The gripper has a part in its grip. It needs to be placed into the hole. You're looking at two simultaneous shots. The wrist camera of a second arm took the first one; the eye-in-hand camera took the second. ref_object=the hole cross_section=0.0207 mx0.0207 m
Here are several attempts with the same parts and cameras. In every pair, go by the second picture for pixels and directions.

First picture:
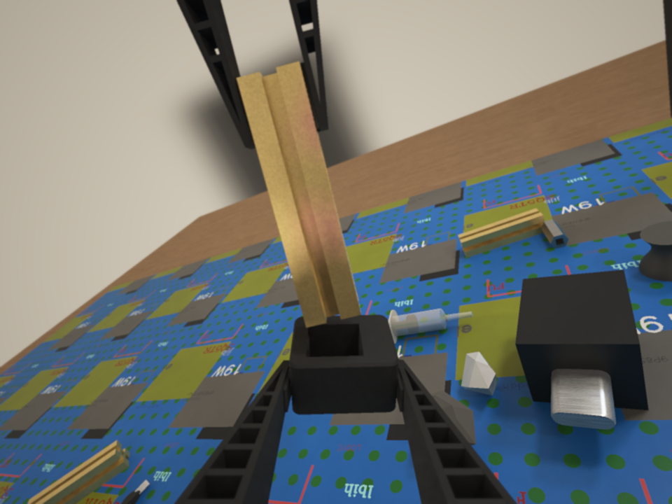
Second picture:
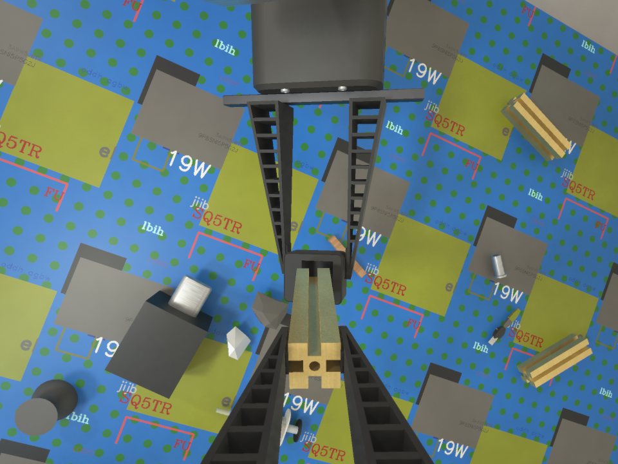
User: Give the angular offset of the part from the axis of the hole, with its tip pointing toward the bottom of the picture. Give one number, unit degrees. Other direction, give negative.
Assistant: -12

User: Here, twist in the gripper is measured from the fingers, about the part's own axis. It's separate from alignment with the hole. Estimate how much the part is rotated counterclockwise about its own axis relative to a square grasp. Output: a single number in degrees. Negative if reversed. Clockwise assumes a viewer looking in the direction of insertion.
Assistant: 0

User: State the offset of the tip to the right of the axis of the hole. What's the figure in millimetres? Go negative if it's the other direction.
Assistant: 0
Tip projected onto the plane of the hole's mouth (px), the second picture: (317, 280)

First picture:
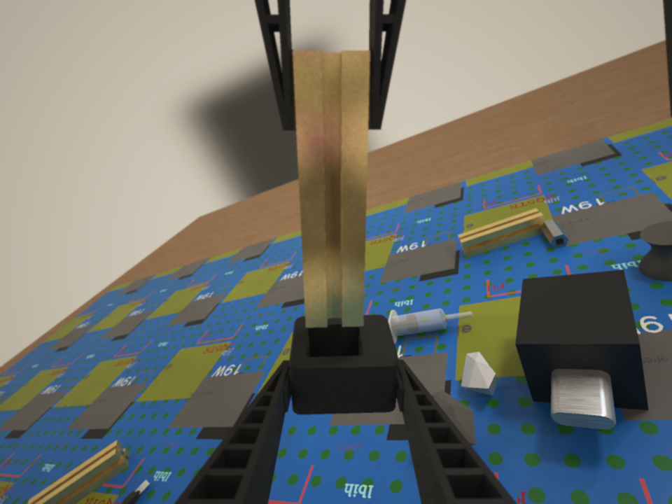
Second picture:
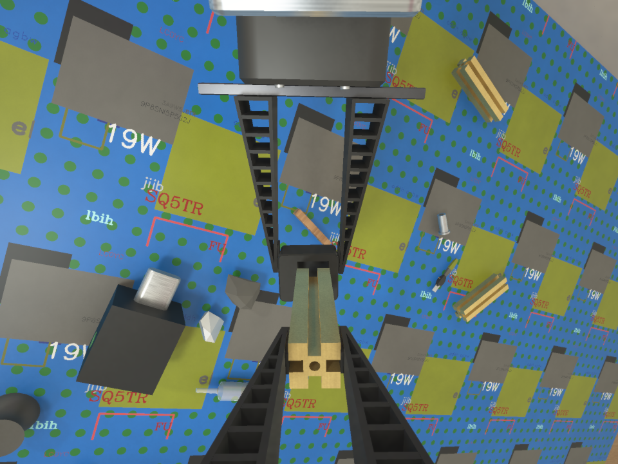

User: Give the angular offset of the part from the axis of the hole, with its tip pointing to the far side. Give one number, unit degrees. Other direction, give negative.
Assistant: 0

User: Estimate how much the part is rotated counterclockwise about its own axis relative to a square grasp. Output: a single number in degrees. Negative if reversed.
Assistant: 0

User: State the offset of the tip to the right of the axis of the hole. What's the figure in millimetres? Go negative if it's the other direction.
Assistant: 0
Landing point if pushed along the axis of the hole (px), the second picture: (313, 276)

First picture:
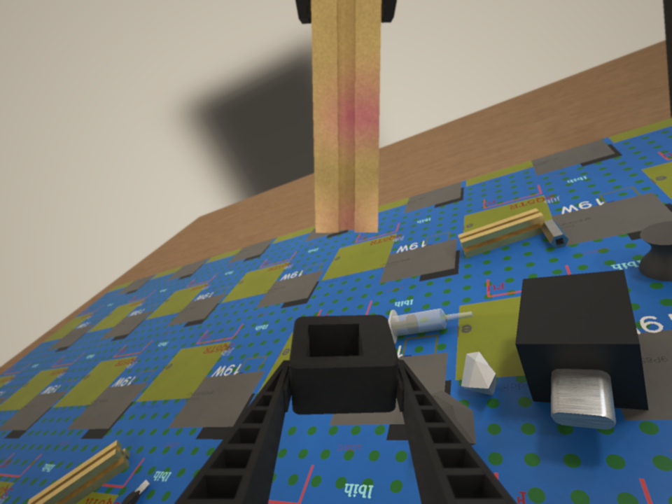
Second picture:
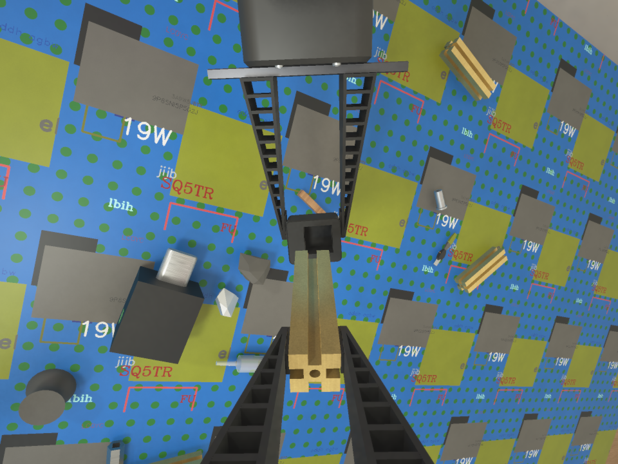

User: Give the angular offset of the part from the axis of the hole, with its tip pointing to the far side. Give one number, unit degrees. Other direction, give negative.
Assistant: -11

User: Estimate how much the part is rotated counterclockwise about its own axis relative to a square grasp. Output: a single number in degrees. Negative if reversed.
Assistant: 0

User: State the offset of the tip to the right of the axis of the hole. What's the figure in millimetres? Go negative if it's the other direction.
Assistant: -5
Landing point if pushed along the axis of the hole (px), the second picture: (312, 245)

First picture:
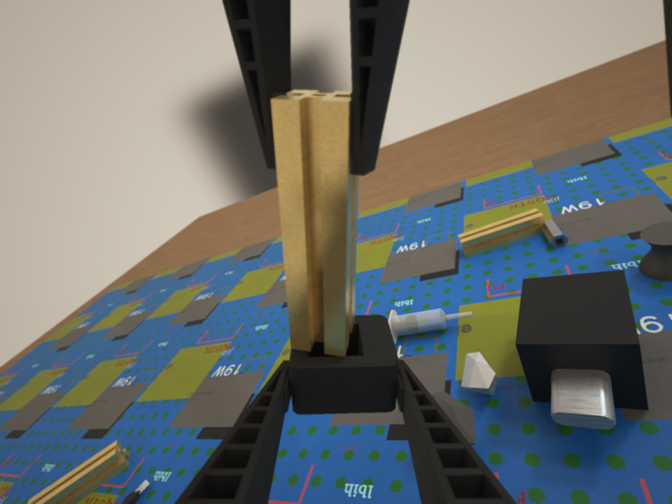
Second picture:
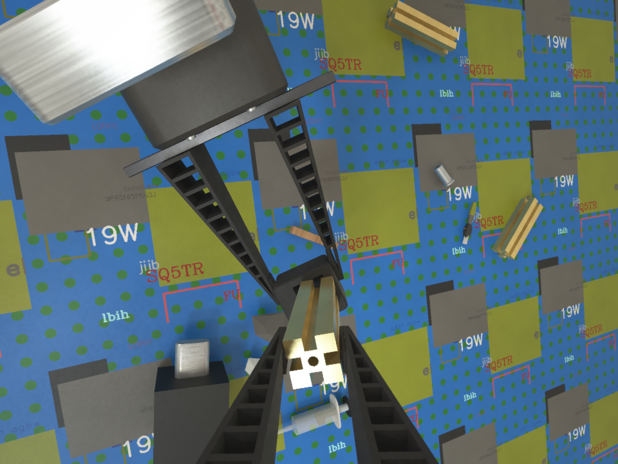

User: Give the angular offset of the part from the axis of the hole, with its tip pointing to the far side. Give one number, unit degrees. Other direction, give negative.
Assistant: 6

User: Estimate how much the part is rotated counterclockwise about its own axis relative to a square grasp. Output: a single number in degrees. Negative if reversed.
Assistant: 11

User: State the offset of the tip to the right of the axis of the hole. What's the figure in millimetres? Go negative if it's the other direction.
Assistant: 4
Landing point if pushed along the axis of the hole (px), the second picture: (320, 292)
